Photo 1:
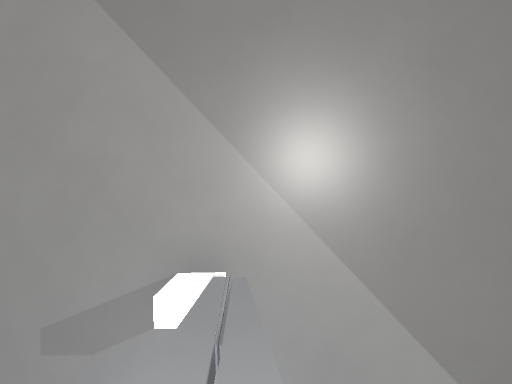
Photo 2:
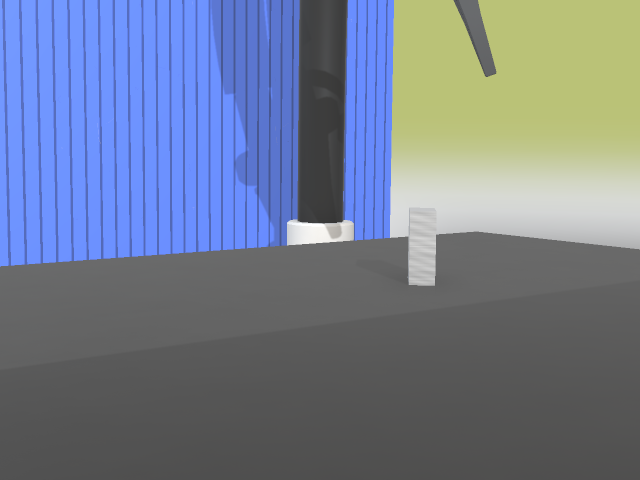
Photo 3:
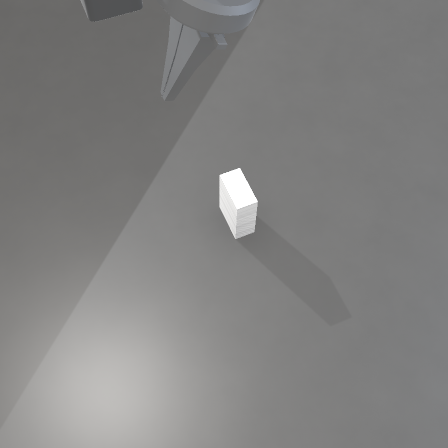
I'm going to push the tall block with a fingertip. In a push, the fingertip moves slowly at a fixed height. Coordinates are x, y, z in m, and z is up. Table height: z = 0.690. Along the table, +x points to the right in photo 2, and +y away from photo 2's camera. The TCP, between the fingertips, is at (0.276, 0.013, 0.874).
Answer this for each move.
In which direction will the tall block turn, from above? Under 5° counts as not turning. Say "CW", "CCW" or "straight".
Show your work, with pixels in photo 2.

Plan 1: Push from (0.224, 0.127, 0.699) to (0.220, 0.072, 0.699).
Center of mass: (421, 245)
Path: (413, 262) to (414, 269)
Looking along the push, its line passes 0.006 m right of the center of mass.
Pushing on the right turns it counterclockwise.
Answer: CCW
